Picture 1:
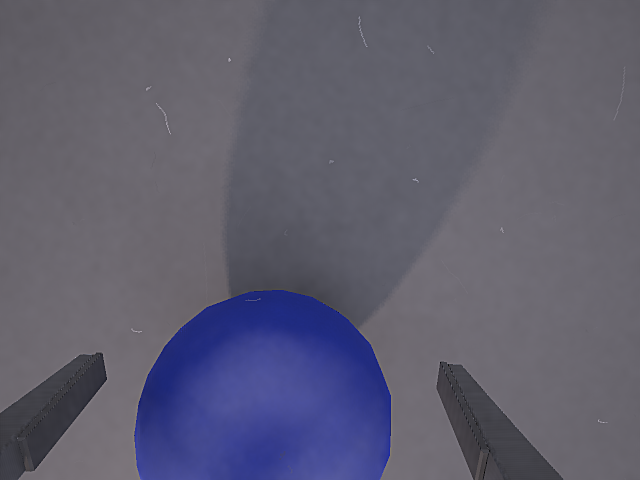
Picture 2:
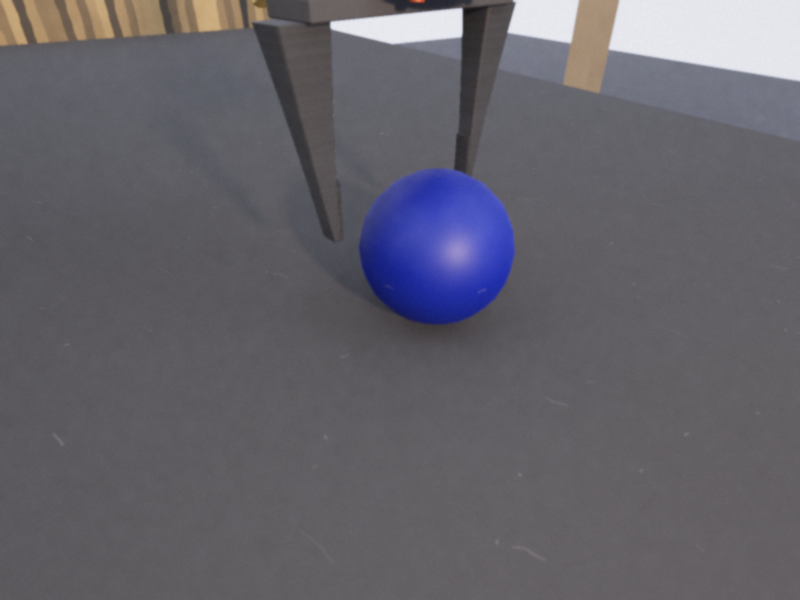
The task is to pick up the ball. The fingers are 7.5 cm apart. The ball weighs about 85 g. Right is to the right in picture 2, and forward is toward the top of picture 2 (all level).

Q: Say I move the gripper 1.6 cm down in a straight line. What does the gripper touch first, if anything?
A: Nothing
